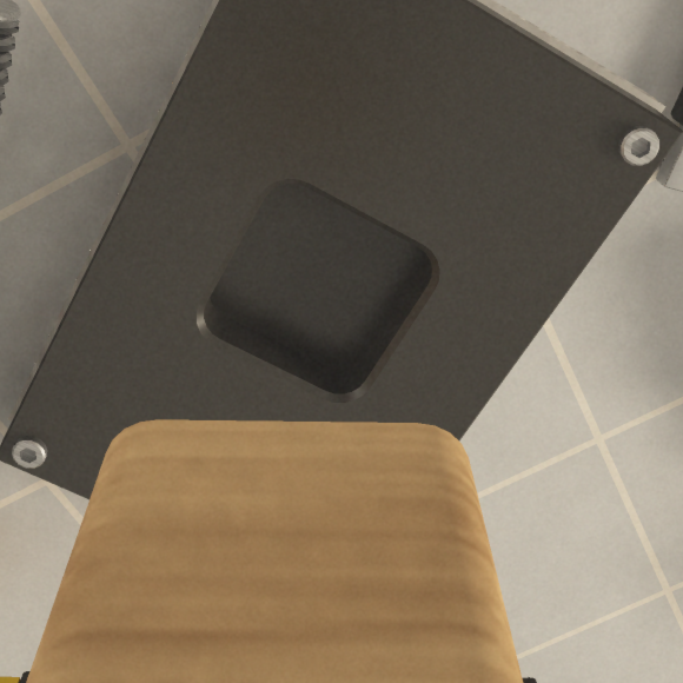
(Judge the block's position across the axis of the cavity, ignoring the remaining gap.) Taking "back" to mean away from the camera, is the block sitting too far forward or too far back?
too far forward
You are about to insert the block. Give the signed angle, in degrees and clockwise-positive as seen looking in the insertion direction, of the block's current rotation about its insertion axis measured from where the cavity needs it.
-28°
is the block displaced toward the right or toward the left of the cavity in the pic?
toward the left
